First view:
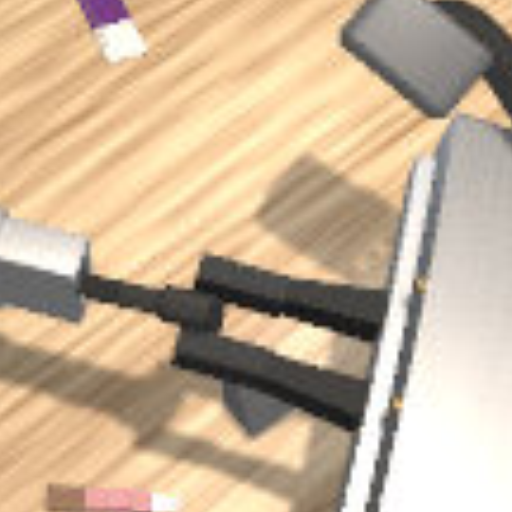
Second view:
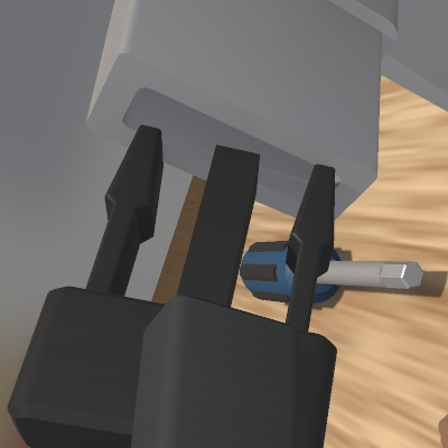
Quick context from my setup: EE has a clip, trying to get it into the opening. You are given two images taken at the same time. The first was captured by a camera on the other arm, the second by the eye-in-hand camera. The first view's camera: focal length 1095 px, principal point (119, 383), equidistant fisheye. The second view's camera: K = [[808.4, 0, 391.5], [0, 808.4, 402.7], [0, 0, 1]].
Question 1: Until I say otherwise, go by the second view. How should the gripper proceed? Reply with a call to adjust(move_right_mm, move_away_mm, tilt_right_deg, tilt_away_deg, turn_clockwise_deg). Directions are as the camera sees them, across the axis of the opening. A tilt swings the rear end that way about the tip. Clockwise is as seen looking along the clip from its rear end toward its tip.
adjust(-0.3, -1.0, 5, 2, 23)

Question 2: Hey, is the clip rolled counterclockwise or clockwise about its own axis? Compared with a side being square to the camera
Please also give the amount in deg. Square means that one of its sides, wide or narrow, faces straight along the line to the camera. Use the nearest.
7° counterclockwise

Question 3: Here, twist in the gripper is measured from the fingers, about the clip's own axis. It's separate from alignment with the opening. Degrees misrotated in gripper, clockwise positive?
-23°

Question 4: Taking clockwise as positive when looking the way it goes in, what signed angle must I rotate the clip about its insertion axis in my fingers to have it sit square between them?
23°
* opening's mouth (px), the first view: (84, 282)
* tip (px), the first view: (87, 287)
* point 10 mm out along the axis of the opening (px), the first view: (119, 291)
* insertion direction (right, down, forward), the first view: [-0.96, -0.26, 0.12]
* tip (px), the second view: (237, 166)
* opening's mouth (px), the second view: (236, 152)
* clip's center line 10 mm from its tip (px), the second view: (221, 234)
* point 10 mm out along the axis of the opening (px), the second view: (227, 223)
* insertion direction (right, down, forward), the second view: [0.02, -0.90, 0.43]
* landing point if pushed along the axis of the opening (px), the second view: (238, 158)
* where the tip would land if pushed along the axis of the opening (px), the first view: (83, 286)

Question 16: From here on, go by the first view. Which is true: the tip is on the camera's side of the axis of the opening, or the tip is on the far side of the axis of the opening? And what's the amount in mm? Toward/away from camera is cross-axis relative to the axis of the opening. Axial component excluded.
0.2 mm to the far side

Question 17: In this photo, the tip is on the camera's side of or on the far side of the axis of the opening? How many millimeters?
0.2 mm to the far side
